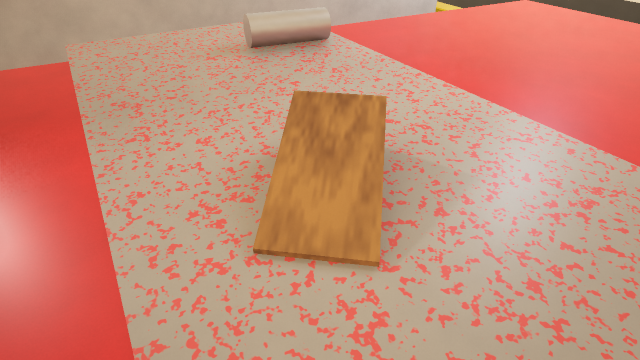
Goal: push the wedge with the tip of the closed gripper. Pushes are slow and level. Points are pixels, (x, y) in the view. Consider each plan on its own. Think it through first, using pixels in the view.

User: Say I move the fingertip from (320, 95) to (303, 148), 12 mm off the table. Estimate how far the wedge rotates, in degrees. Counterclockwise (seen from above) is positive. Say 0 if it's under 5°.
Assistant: Center of mass: (332, 157)
Looking along the push, its line passes 17 mm right of the center of mass.
Pushing on the right turns it counterclockwise.
Answer: 26

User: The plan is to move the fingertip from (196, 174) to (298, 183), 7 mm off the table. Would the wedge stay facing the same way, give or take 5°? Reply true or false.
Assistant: Center of mass: (332, 157)
Looking along the push, its line passes 20 mm right of the center of mass.
Pushing on the right turns it counterclockwise.
Answer: false

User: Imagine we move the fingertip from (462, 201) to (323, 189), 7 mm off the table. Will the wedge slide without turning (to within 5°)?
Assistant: Center of mass: (332, 157)
Looking along the push, its line passes 23 mm left of the center of mass.
Pushing on the left turns it clockwise.
Answer: No.

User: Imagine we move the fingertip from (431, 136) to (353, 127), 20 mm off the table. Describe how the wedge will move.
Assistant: Center of mass: (332, 157)
Looking along the push, its line passes 23 mm right of the center of mass.
Pushing on the right turns it counterclockwise.
Answer: It slides, and turns counterclockwise by about 30° (seen from above).

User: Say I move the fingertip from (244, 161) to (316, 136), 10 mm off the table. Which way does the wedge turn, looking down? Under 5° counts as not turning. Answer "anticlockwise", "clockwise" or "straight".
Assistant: Center of mass: (332, 157)
Looking along the push, its line passes 27 mm left of the center of mass.
Pushing on the left turns it clockwise.
Answer: clockwise

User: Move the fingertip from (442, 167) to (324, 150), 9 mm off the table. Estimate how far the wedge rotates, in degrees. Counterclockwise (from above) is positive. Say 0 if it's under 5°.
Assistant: Center of mass: (332, 157)
Looking along the push, its line passes 11 mm right of the center of mass.
Pushing on the right turns it counterclockwise.
Answer: 33
